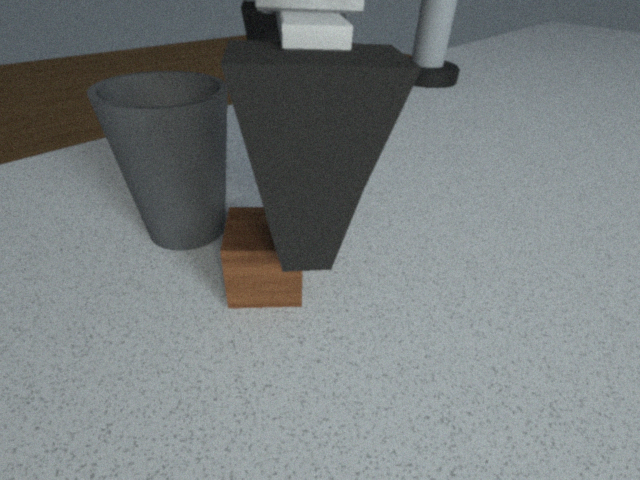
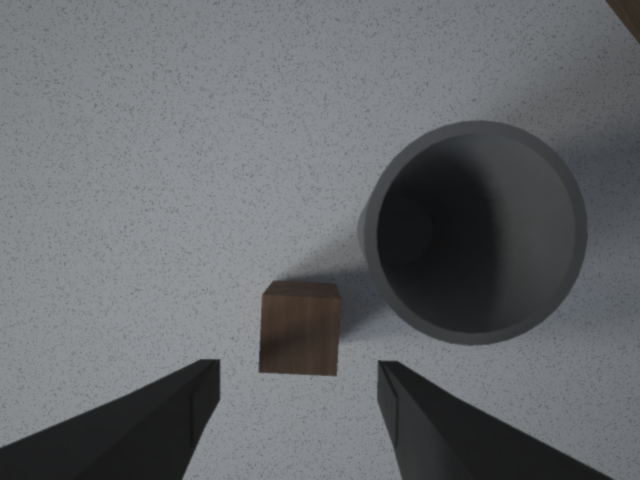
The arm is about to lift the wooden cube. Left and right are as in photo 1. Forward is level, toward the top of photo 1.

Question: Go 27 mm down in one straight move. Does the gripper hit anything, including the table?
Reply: No
